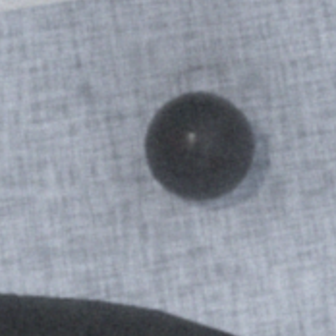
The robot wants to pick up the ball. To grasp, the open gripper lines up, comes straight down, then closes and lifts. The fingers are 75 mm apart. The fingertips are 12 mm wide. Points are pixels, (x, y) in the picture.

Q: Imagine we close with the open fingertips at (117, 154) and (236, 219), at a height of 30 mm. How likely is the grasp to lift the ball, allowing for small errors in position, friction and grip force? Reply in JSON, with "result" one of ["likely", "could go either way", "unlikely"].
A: {"result": "could go either way"}
